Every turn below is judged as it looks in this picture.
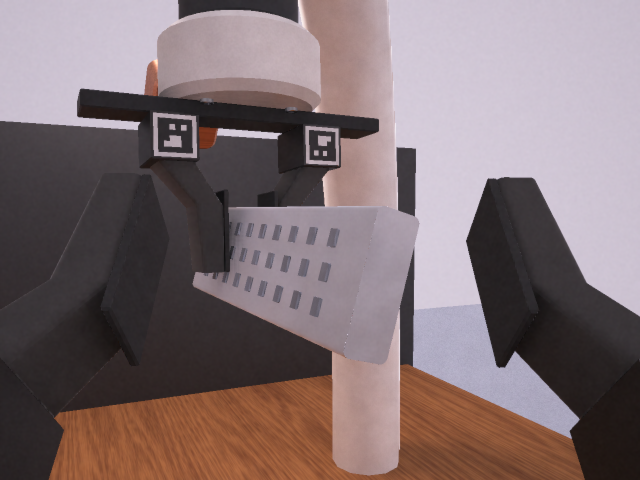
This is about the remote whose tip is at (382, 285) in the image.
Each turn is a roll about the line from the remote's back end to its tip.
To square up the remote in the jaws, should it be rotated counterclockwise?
yes
